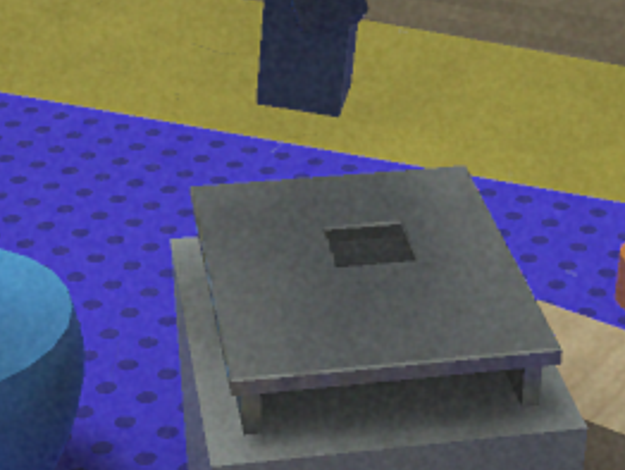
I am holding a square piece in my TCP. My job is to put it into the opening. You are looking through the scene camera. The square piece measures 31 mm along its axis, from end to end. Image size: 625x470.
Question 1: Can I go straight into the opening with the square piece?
Not yet. Swing the square piece's rear end 6.0 degrees left, pivoting on its lower end. Roll it 18.2 degrees counterclockwise, as seen from its rear end. Shift the square piece 11.2 mm right and 0.8 mm away from the camera. Then guide it straight in.
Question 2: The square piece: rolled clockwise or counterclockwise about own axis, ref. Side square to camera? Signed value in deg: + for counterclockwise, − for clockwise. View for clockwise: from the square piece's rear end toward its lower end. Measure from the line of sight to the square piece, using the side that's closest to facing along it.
-7.3
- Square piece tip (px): (304, 94)
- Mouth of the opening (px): (369, 243)
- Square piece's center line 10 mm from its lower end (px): (309, 36)
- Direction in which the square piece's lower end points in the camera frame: [-0.11, 0.79, 0.60]
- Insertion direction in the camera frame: [-0.01, 0.80, 0.60]
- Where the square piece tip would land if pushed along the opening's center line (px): (307, 245)
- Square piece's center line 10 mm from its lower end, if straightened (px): (303, 36)
